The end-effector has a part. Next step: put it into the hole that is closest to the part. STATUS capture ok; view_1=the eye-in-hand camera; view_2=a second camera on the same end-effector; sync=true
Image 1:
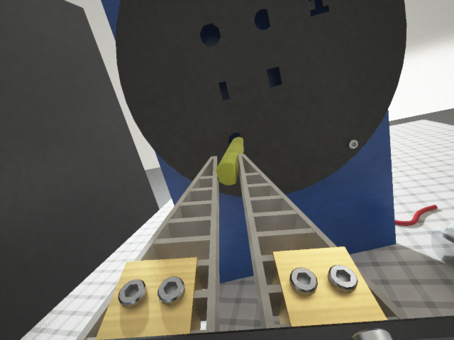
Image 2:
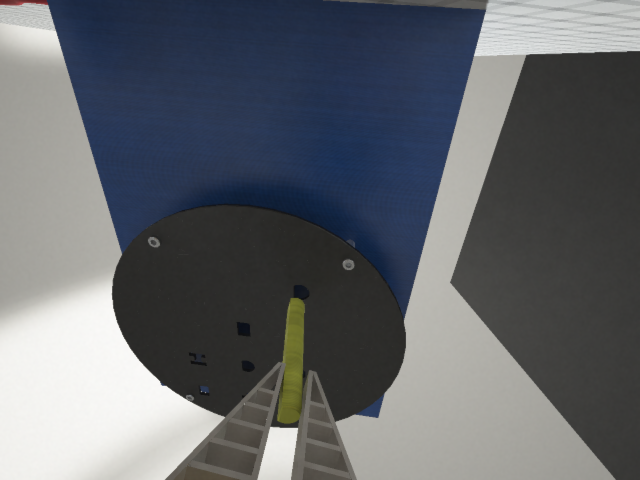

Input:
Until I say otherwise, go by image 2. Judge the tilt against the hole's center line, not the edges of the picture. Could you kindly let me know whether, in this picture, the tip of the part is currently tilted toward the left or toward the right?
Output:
The tip is tilted toward the left.
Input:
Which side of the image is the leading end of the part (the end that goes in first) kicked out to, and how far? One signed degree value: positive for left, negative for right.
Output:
8°
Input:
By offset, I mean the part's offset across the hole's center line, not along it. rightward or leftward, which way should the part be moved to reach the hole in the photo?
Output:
rightward
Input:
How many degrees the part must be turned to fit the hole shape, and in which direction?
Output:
11° counterclockwise
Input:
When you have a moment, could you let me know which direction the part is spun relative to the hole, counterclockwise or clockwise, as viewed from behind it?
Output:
Clockwise
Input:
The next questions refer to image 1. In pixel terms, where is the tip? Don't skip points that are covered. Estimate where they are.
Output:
(238, 144)
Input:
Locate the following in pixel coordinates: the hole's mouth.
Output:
(236, 140)
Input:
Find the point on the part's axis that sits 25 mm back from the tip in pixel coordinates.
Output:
(235, 154)
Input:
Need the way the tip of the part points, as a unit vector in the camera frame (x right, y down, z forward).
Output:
[0.13, -0.31, 0.94]
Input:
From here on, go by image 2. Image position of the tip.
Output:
(294, 304)
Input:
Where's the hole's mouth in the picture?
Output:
(299, 292)
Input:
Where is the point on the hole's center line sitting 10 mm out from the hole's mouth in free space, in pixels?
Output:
(296, 305)
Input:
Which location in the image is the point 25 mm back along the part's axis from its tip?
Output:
(292, 343)
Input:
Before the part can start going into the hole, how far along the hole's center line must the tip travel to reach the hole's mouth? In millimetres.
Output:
11.1 mm
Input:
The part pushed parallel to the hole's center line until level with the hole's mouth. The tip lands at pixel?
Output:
(298, 290)
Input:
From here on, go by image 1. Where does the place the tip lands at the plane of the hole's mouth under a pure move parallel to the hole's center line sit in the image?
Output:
(237, 142)
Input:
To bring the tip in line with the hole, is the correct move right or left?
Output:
Left
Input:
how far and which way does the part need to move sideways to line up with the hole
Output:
0.9 mm left
